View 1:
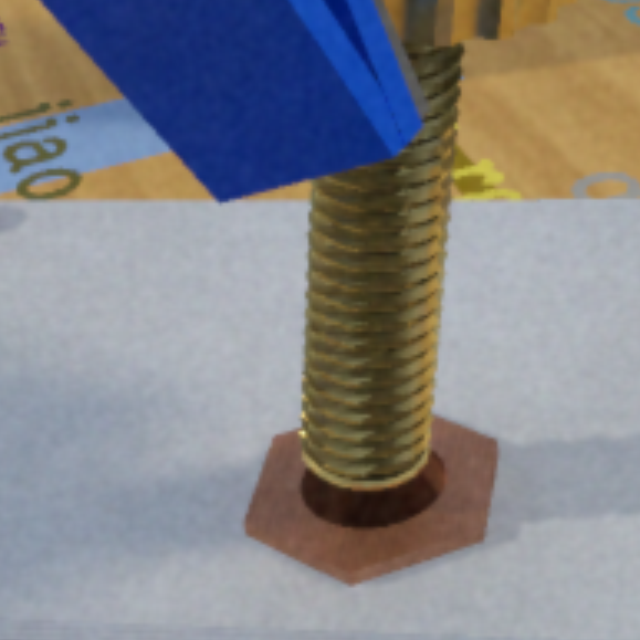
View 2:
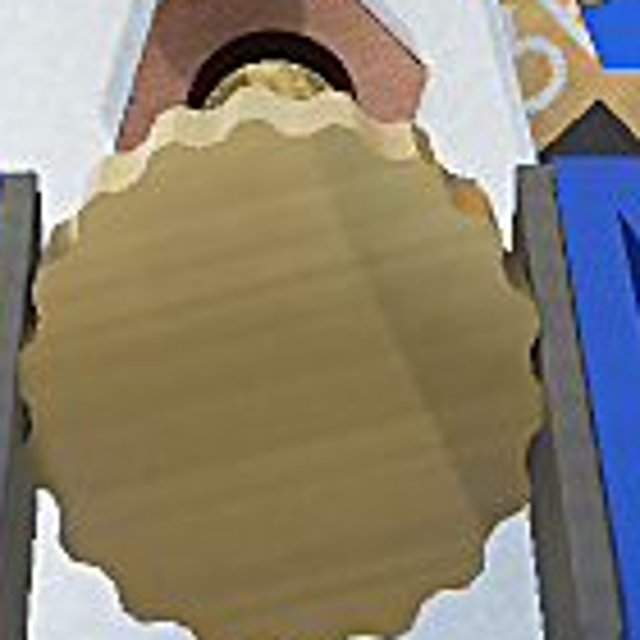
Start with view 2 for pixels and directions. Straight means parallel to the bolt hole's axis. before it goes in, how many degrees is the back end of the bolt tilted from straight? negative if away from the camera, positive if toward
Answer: +9°
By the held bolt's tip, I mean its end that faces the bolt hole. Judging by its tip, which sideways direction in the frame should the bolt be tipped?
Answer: Left
